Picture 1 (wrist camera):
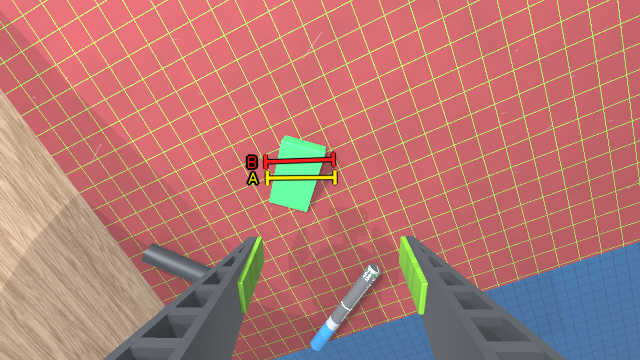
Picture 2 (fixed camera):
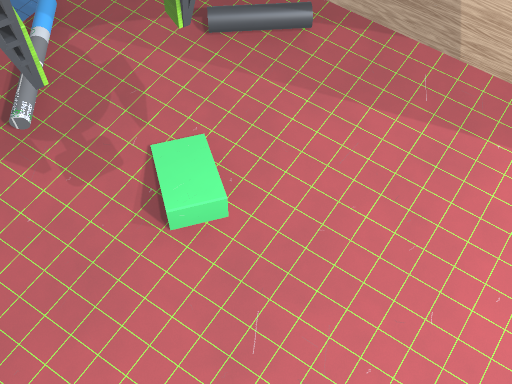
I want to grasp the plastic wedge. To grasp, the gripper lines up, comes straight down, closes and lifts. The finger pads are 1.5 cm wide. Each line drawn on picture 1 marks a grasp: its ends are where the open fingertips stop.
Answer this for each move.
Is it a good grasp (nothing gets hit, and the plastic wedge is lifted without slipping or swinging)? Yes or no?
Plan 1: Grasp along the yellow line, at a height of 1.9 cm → No
